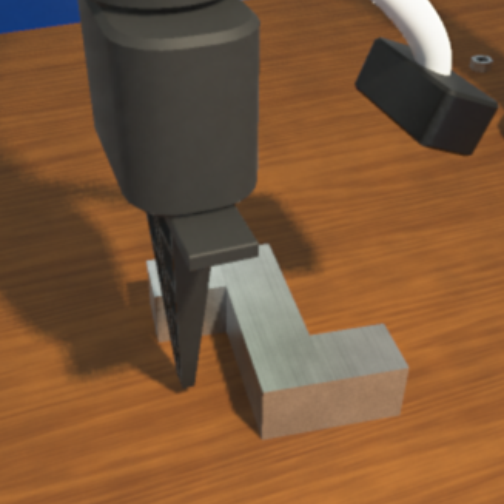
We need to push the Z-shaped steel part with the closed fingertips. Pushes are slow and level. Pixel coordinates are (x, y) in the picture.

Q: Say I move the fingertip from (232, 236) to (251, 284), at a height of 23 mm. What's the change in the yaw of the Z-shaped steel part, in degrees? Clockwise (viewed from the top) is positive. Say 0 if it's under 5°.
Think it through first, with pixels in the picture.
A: In the picture, it goes mostly down.
The center of mass is at (265, 333). Projected to the push's height, it's at (265, 322).
The push's line passes through the center of mass.
Pushing down, through the center of mass, slides it with almost no turn.
Answer: 0
